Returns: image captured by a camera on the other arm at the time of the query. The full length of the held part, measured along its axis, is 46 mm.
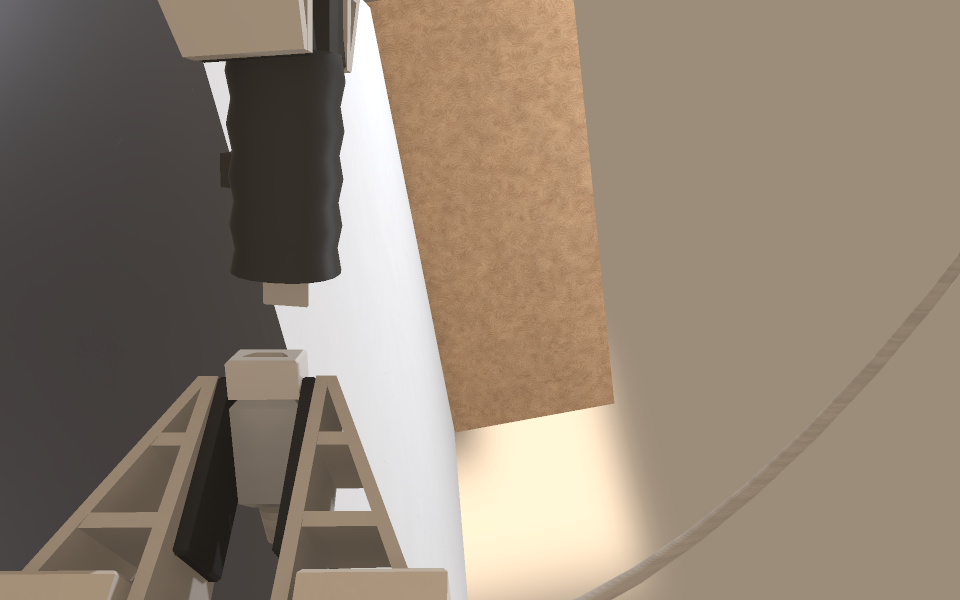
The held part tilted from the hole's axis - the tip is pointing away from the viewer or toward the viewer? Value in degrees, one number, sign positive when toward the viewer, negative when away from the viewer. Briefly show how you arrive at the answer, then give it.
If it were straight, the held part would be seen about 76° from end-on
It's seen about 73° from end-on
Its rear end leans 76 - 73 = 3° toward the viewer, so its tip points away from the viewer
Answer: -3

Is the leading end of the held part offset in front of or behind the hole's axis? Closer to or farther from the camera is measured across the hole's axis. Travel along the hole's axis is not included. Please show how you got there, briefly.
Tip at (287, 304), hole at (266, 354)
Gap along the axis ≈ 8.5 mm
Pushed straight in, it lands at (291, 363)
Its miss has a component of 10.6 px toward the viewer
Scale that way ≈ 2.2 px/mm
Offset = 10.6 / 2.2 = 4.8 mm
Answer: in front

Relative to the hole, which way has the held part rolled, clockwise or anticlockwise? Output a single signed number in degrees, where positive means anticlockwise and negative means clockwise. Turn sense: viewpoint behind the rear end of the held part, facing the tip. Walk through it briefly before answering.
Across its tip, its midline runs from (265, 302) to (308, 305)
Matched to the hole, that would run from (265, 302) to (308, 305)
So it's rolled about 0°
Answer: 0

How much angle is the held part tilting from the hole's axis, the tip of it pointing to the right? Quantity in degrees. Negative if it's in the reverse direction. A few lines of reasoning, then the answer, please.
Tip at (287, 304)
30 mm back along its center line: (287, 74)
If it were straight, that would be at (270, 73)
The difference has a component of 16.4 px to the right
At about 8.32 px/mm, that's 16.4 / 8.32 = 2.0 mm
Its rear end leans asin(2.0 / 30) = 4° that way, so its tip points to the left
Answer: -4
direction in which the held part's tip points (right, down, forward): [-0.08, 0.96, 0.27]
